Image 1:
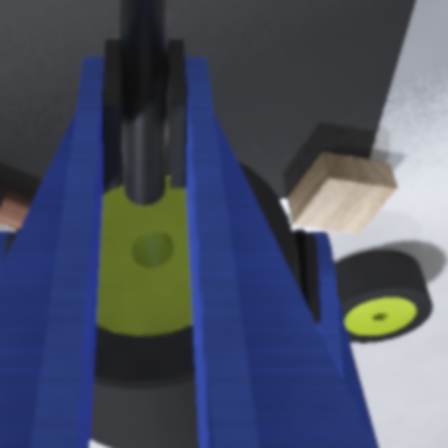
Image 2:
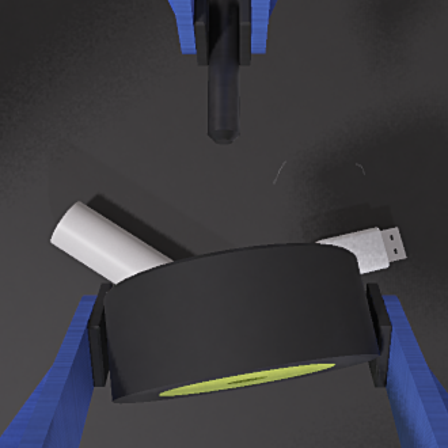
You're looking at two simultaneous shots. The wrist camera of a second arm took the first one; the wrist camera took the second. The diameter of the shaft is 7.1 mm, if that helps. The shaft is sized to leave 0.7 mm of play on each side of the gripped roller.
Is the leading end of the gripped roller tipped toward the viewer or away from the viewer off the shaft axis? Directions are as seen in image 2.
Away

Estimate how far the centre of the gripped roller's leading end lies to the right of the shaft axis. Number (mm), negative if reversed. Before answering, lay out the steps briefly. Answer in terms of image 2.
Leading end at (231, 279), shaft at (223, 142)
Gap along the axis ≈ 28.3 mm
Pushed straight on, it lands at (231, 153)
Its miss has a component of 7.8 px to the right
Scale that way ≈ 4.49 px/mm
Offset = 7.8 / 4.49 = 1.7 mm
=> 1.7

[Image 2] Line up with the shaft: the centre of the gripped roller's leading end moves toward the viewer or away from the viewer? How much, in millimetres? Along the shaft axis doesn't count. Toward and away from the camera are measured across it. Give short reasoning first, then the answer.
Image 2: leading end at (231, 279), shaft at (223, 142)
Image 1: leading end at (152, 248), shaft at (144, 193)
Let g be the gap along the axis, d the offset away from image 2's camera, and s the offset to the right in image 2
s ≈ 1.7 mm
In image 2 it looks 29.6 mm out along the axis: 0.95 g + 0.3 d = 29.6
In image 1 it looks 9.9 mm out along the axis: 0.59 g - 0.8 d - 0.01 s = 9.9
Solving: g = 28.4 mm, d = 8.6 mm
=> 8.6 mm toward

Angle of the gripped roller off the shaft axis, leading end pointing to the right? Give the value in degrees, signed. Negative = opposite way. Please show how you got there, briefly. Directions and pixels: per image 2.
Leading end at (231, 279)
20 mm back along its center line: (246, 376)
If it were straight, that would be at (231, 377)
The difference has a component of 15.5 px to the right
At about 4.88 px/mm, that's 15.5 / 4.88 = 3.2 mm
Its tail end leans asin(3.2 / 20) = 9° that way, so its leading end points to the left
=> -9
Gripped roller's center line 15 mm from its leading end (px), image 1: (164, 299)
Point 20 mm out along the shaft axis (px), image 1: (144, 264)
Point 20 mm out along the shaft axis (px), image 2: (223, 233)
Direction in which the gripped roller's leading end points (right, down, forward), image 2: [-0.16, -0.90, 0.40]
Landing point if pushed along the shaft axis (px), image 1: (153, 151)

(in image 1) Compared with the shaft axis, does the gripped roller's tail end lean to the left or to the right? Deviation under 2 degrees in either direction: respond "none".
Right

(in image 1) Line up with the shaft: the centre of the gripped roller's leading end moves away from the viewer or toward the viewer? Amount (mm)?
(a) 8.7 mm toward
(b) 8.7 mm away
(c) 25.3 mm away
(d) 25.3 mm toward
a
